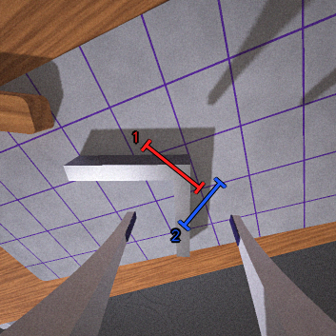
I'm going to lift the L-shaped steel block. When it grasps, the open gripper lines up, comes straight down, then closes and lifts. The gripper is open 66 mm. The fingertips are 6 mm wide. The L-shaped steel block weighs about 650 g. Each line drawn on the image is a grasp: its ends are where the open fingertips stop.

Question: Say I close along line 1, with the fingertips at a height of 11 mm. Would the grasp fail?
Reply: Yes.
